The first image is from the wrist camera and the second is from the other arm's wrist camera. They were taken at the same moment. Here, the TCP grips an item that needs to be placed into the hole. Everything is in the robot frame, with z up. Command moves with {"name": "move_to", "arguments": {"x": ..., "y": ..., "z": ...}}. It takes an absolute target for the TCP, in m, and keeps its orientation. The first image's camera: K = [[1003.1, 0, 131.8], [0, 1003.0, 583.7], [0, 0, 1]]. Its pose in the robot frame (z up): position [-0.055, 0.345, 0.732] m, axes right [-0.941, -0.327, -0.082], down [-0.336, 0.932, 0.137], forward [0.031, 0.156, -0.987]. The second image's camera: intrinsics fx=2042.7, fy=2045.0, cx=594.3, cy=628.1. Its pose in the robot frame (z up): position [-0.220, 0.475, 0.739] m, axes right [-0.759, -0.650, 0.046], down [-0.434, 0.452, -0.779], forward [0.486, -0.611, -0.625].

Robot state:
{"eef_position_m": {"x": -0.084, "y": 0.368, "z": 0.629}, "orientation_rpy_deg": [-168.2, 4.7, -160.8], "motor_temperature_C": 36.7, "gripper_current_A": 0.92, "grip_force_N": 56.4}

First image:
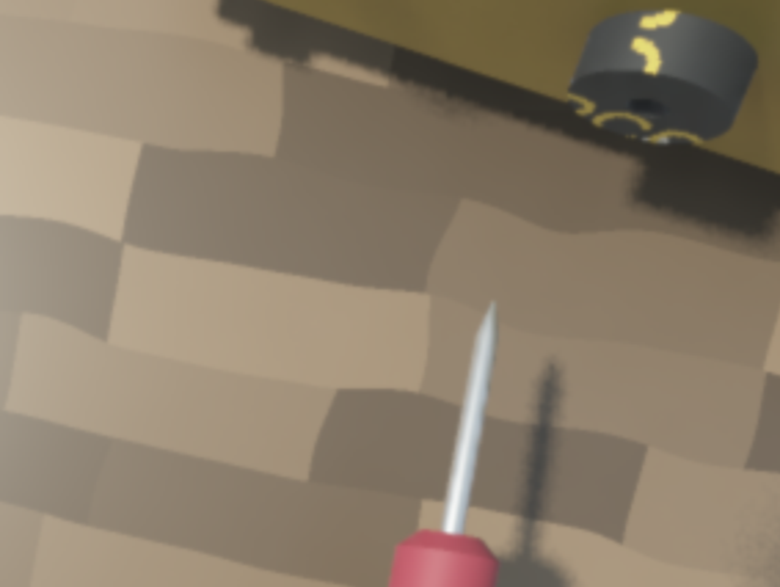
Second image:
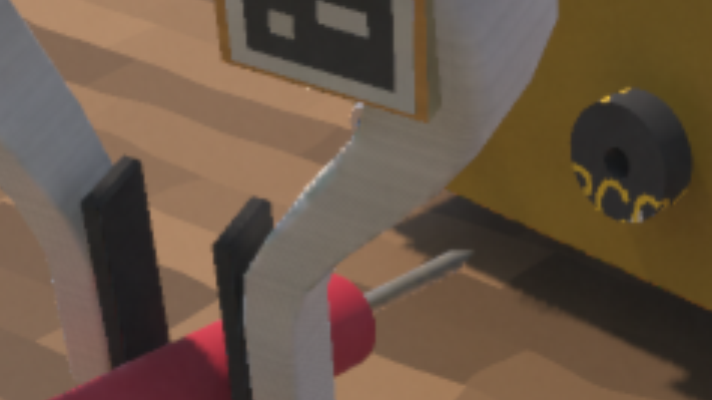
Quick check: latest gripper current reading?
0.92 A
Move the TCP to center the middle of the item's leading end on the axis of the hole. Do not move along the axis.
{"name": "move_to", "arguments": {"x": -0.089, "y": 0.368, "z": 0.635}}
